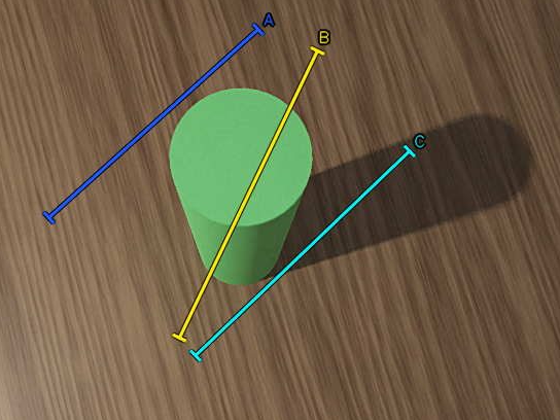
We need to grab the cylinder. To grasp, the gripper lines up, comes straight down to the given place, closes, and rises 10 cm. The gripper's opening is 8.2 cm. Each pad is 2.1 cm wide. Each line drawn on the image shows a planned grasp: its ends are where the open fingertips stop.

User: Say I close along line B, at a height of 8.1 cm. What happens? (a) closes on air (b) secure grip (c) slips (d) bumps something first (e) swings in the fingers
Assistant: b
